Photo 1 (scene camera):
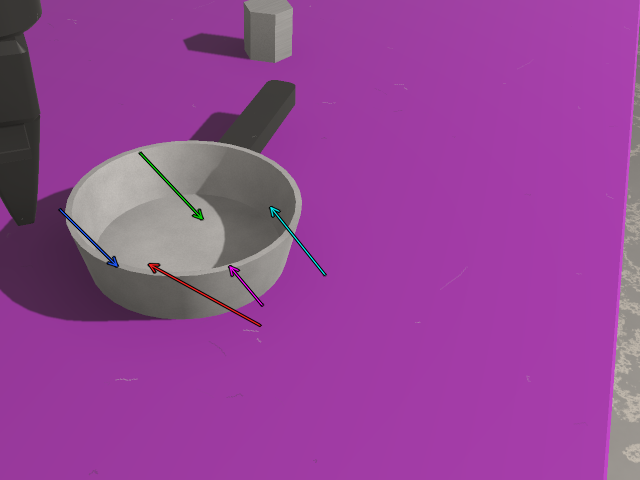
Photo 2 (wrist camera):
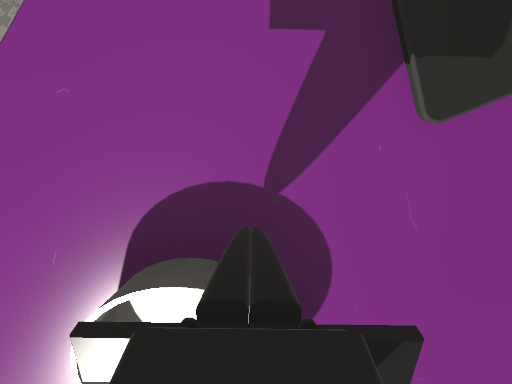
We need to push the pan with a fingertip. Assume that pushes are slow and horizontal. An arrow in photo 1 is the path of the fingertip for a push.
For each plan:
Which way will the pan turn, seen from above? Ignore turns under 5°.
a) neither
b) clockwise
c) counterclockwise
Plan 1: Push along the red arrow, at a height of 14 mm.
b
